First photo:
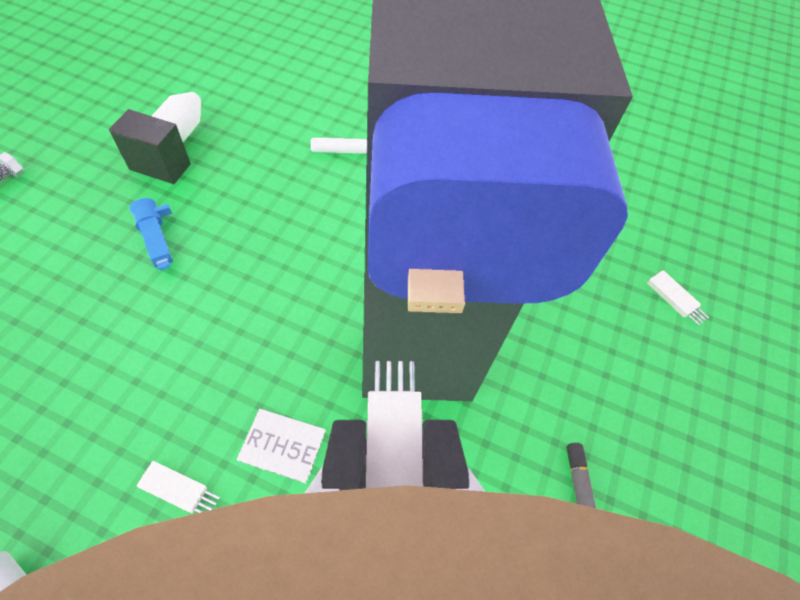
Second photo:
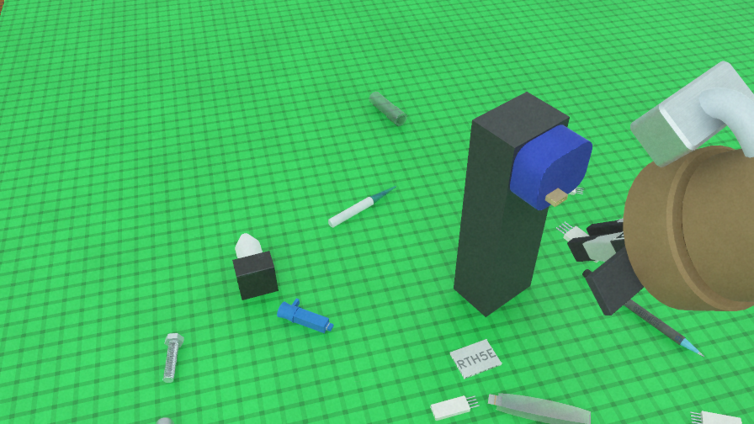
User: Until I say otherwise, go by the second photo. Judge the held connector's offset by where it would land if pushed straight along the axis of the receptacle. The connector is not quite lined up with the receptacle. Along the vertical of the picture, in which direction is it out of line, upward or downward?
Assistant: Downward
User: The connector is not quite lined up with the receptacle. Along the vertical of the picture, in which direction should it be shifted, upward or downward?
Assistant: Upward
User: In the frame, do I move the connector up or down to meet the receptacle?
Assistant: up
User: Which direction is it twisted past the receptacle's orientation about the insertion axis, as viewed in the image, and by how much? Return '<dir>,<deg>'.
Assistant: counterclockwise,3
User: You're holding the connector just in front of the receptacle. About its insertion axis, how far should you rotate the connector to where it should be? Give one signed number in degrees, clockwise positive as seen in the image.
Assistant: +3°
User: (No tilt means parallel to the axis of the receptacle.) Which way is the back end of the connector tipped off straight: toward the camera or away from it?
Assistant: The back end is tipped away from the camera.
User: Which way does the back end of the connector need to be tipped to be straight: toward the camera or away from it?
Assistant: The back end needs to be tipped toward the camera.
